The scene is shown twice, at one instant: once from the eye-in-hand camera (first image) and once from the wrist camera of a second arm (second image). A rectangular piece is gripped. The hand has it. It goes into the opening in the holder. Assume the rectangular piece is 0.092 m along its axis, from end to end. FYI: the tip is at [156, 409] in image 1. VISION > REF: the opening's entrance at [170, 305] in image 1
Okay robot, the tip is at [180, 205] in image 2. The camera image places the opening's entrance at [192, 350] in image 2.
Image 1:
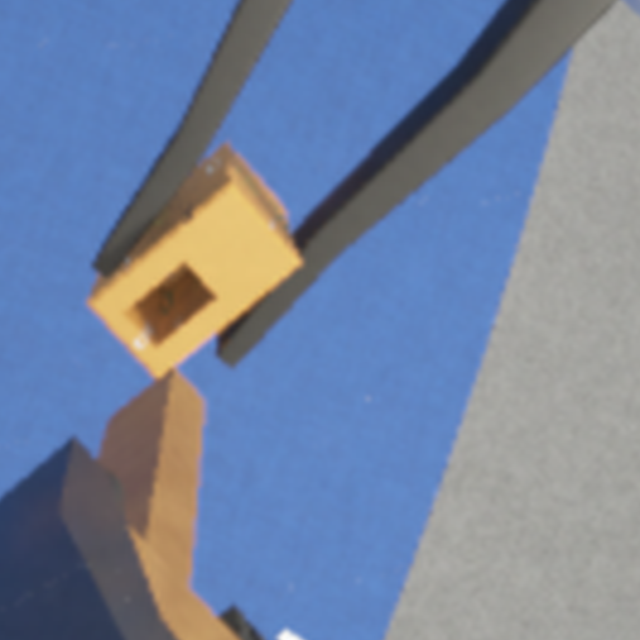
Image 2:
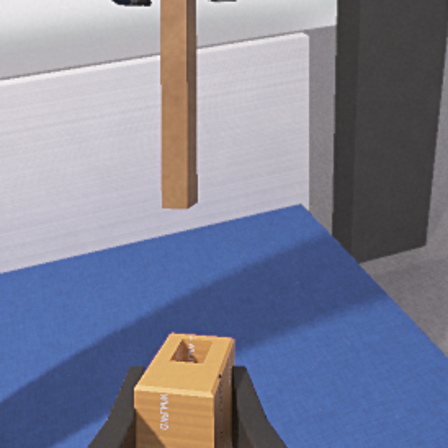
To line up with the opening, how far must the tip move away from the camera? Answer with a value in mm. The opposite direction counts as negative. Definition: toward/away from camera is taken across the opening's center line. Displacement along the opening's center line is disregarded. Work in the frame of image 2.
-5.0
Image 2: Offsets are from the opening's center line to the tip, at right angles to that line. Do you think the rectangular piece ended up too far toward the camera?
No
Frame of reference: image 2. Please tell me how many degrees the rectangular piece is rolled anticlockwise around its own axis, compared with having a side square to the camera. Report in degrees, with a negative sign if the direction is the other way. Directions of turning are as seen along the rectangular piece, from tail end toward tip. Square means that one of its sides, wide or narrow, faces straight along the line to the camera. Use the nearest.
-14
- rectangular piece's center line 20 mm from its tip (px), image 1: [147, 460]
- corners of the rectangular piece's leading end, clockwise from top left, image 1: [108, 417], [173, 365], [205, 400], [139, 451]
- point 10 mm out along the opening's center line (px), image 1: [168, 320]
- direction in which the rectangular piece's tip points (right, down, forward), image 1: [0.13, -0.28, 0.95]
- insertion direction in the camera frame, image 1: [0.12, -0.27, 0.96]
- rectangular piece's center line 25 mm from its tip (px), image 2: [179, 115]
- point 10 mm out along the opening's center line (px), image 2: [191, 314]
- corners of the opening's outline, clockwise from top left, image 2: [182, 338], [213, 341], [203, 363], [169, 360]
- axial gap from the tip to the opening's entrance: 39.0 mm
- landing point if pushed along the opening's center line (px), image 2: [181, 343]
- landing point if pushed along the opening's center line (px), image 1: [166, 336]
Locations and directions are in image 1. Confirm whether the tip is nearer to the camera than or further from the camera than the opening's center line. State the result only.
further
